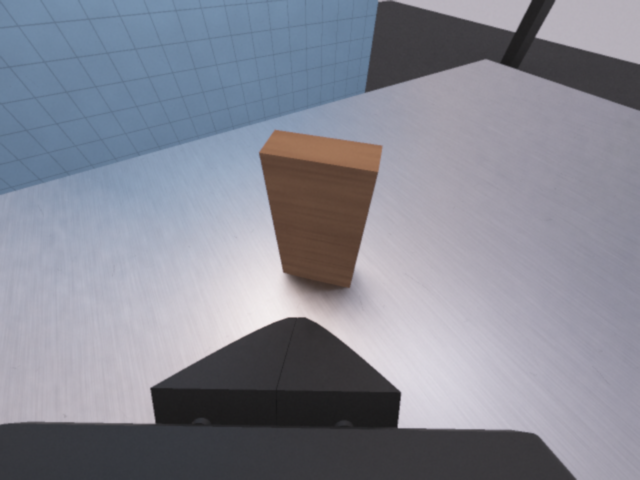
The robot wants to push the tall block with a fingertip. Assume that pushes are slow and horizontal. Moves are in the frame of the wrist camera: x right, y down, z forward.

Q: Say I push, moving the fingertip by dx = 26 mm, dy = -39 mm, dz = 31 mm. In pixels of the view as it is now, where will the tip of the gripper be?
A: [342, 251]

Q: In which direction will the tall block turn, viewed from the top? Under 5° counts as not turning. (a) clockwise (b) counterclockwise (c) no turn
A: b

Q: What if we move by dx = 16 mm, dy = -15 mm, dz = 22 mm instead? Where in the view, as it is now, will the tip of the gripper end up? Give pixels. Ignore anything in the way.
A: [327, 292]
